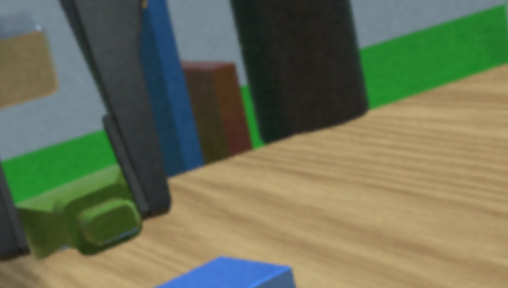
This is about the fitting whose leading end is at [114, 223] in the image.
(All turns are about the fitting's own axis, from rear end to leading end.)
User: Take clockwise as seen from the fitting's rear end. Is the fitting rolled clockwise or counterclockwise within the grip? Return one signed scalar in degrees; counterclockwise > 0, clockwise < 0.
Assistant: -6

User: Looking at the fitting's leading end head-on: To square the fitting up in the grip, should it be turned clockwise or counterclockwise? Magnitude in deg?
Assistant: clockwise, 6°
